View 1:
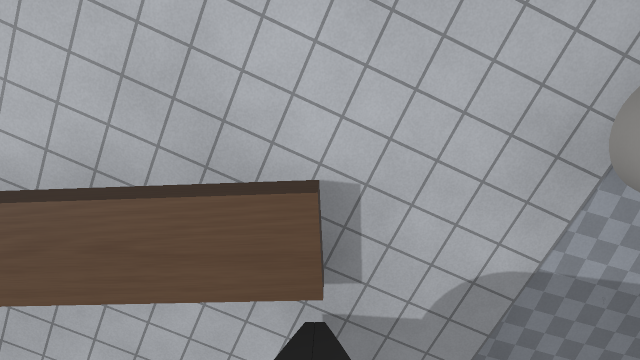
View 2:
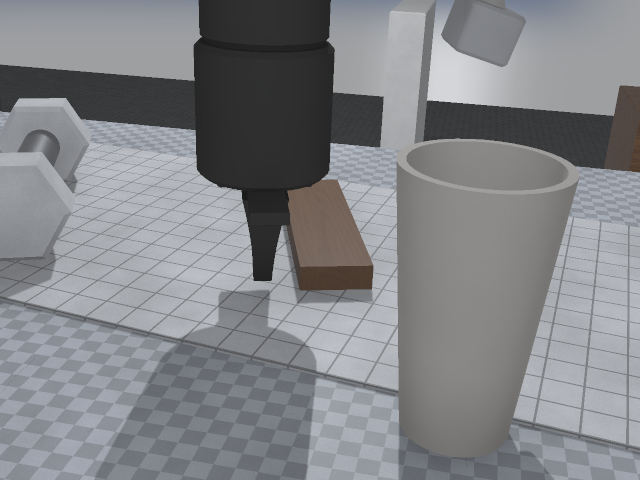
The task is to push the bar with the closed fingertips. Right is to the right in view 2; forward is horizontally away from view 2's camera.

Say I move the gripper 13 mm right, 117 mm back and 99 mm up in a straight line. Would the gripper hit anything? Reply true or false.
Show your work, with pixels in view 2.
Path of the gripper's tip: (262, 278) to (279, 168)
Height above the table: 5 mm to 104 mm
Nothing is in the way.
Answer: false
